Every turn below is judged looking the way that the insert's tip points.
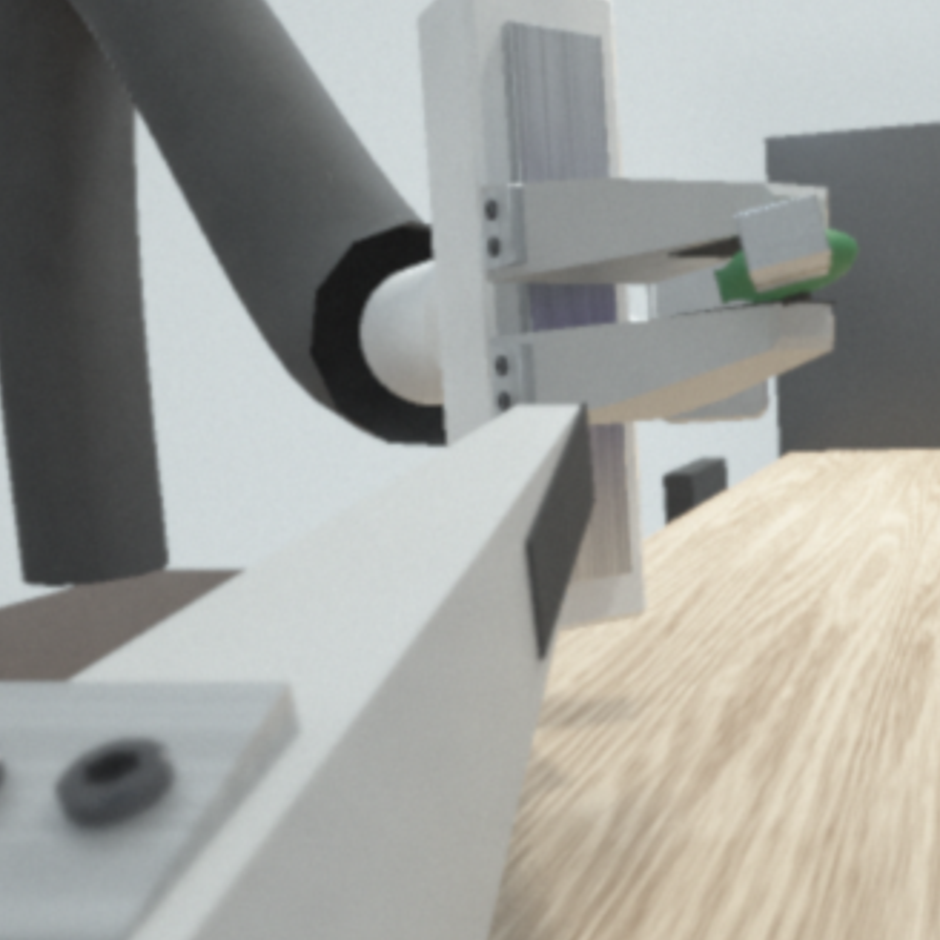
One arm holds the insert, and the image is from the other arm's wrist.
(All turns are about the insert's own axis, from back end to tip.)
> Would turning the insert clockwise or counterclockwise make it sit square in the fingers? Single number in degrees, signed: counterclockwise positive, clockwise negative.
+12
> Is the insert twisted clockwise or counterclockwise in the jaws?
Clockwise
